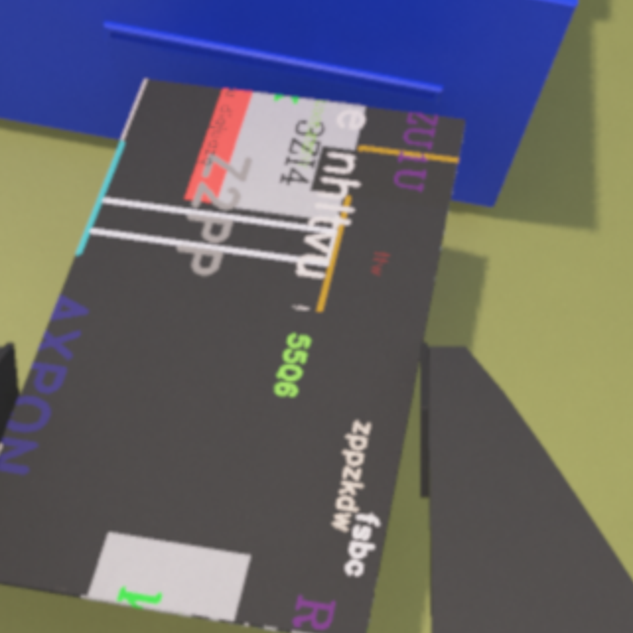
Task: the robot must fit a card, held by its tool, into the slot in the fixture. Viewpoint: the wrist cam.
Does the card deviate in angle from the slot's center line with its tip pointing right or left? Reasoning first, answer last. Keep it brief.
Tip at (303, 99)
50 mm back along its center line: (226, 362)
If it were straight, that would be at (259, 359)
The difference has a component of 32.2 px left
At about 7.13 px/mm, that's 32.2 / 7.13 = 4.5 mm
Its rear end leans asin(4.5 / 50) = 5° that way, so its tip points right
Answer: Right
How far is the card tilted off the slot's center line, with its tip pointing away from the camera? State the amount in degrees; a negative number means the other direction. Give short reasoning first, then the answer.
Tip at (303, 99)
50 mm back along its center line: (226, 362)
If it were straight, that would be at (259, 359)
The difference has a component of 10.2 px farther from the camera
At about 3.6 px/mm, that's 10.2 / 3.6 = 2.8 mm
Its rear end leans asin(2.8 / 50) = 3° that way, so its tip points closer to the camera
Answer: -3
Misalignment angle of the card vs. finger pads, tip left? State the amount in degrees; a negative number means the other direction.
-10
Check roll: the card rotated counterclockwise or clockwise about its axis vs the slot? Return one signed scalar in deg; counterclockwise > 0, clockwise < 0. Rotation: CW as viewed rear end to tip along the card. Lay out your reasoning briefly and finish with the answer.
Across its tip, its midline runs from (154, 80) to (457, 119)
Matched to the slot, that would run from (151, 59) to (453, 138)
So it's rolled about 12° counterclockwise
Answer: 12
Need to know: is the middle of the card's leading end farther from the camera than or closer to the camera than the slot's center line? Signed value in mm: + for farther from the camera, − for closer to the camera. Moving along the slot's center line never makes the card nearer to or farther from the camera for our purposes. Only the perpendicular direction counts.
0.2
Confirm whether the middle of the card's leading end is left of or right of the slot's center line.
Right
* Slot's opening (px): (274, 66)
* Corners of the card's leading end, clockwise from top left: (153, 78), (457, 117), (457, 120), (154, 82)
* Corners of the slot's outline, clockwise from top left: (116, 33), (428, 93), (427, 98), (116, 38)
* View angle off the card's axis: 51°
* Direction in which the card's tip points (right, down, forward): [0.17, -0.81, 0.57]
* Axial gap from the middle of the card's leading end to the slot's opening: 6.0 mm
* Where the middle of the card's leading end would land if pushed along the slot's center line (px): (308, 73)
